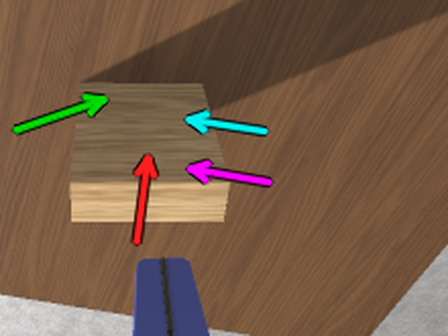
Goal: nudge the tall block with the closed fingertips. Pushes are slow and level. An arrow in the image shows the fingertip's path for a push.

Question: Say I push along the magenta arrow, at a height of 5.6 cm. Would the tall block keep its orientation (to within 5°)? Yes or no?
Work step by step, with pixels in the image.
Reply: The push goes from (268, 182) to (191, 168).
In the image, it goes mostly left.
The center of mass is at (143, 145). Projected to the push's height, it's at (145, 162).
The push's line passes through the center of mass.
Pushing left, through the center of mass, slides it with almost no turn.
Answer: Yes
